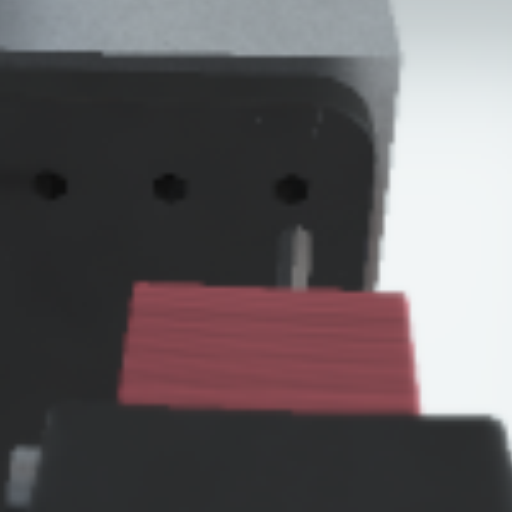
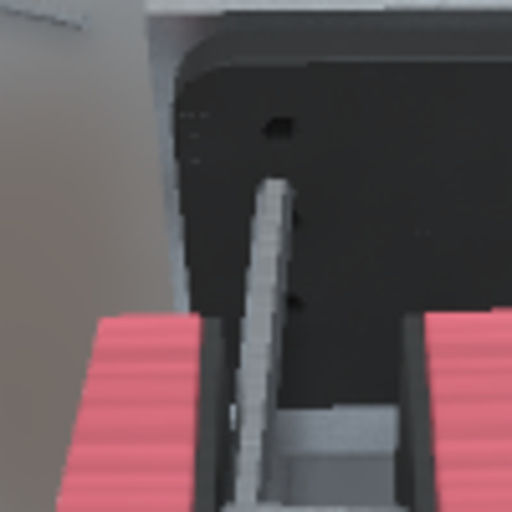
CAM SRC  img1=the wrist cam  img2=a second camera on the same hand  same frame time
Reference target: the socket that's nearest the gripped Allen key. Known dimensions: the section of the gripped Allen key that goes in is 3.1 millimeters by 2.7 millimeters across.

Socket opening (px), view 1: (290, 190)
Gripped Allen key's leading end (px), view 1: (295, 238)
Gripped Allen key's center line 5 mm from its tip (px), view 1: (292, 271)
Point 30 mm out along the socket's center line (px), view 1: (309, 420)
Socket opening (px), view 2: (282, 131)
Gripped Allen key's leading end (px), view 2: (275, 187)
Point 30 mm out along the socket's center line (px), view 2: (280, 378)
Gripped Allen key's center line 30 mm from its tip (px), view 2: (249, 480)
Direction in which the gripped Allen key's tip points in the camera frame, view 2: [0.07, -0.78, 0.62]
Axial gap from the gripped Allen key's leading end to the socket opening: 7.8 mm
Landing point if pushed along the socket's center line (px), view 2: (276, 131)
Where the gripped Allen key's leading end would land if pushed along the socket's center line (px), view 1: (291, 185)
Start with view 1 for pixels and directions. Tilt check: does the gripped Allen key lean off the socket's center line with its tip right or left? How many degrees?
Right, 5.3°
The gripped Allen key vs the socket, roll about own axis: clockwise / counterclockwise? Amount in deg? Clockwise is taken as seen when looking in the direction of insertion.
Unclear from this view: somewhere between 16.0° clockwise and 20.0° counterclockwise. A closer look or another angle would help.
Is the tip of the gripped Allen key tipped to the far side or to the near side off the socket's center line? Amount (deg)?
Far side, 4.2°
